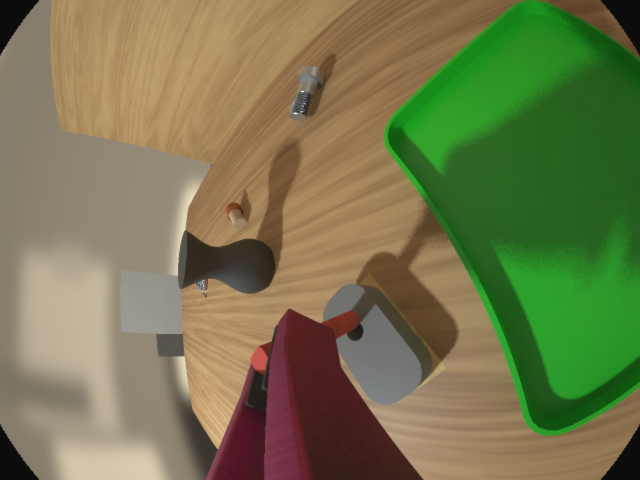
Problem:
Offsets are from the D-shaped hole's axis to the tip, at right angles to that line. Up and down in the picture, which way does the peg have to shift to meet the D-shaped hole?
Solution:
Down

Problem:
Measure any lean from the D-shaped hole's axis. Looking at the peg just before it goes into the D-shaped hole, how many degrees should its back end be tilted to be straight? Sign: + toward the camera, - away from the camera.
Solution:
-4°

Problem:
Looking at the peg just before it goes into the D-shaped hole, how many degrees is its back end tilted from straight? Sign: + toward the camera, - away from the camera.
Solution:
+4°

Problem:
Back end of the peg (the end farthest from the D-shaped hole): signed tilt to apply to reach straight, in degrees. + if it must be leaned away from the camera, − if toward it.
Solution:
4°

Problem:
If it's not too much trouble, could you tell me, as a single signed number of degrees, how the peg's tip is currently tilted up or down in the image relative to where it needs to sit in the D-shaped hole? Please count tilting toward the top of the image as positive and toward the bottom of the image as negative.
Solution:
+12°

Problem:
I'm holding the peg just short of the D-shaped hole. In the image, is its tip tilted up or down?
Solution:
Up

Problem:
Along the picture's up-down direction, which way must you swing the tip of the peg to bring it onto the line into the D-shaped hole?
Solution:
Downward
